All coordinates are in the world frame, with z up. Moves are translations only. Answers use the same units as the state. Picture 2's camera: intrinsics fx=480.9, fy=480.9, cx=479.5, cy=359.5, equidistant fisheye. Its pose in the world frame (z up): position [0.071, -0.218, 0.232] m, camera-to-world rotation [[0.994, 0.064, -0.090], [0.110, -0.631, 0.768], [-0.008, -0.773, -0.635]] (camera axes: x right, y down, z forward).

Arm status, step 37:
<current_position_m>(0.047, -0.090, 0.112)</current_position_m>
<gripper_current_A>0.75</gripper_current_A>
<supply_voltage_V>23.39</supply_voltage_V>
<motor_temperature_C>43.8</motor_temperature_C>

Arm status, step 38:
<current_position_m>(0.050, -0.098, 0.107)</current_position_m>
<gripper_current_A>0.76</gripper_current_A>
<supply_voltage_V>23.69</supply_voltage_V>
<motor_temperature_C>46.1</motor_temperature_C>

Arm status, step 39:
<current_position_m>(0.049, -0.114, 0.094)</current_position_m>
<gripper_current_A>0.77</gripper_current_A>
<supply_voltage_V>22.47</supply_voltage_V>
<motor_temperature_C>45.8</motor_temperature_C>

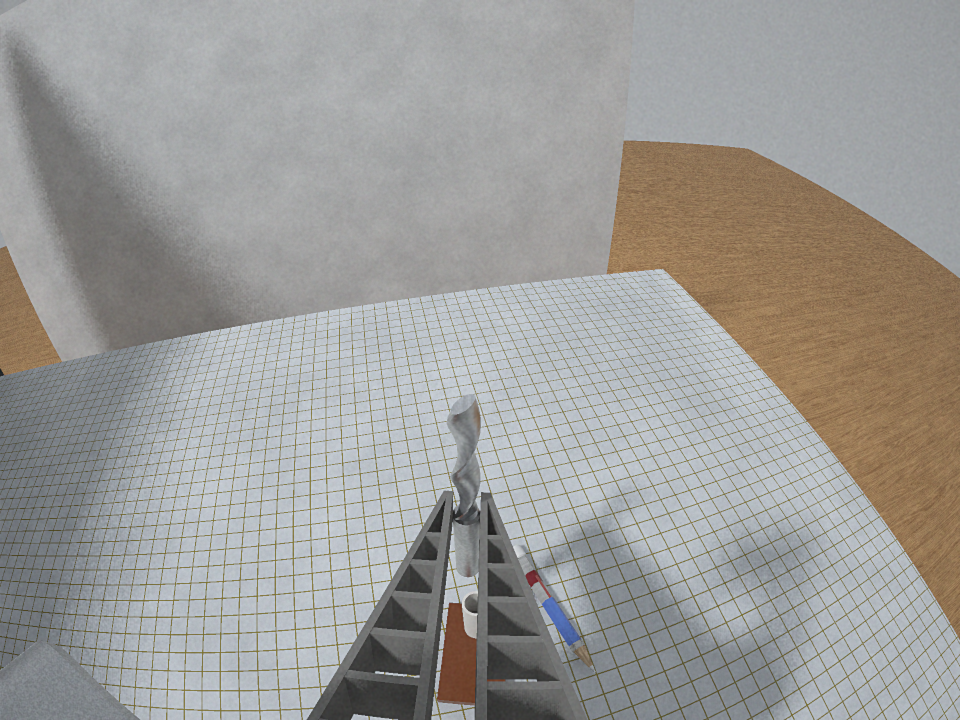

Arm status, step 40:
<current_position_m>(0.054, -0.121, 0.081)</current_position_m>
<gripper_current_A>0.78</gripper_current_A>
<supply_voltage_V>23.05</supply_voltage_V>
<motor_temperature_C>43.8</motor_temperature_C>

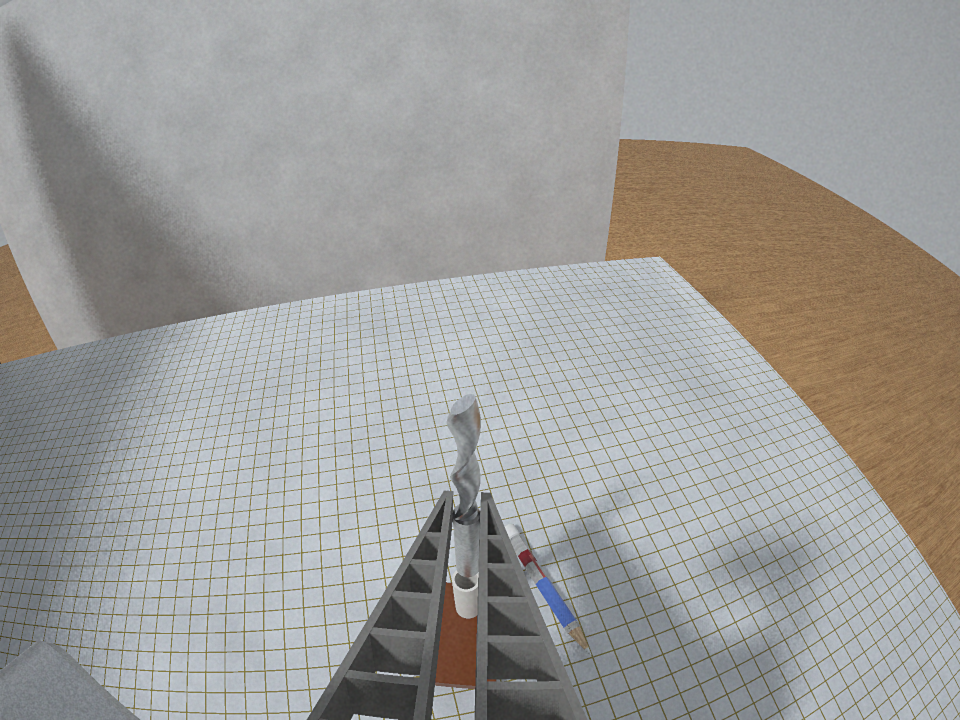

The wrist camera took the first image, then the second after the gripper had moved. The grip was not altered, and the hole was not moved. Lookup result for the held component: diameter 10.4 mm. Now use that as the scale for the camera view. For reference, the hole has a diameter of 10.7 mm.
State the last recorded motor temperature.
43.8 C

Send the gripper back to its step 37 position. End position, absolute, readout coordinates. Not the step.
(0.047, -0.090, 0.112)
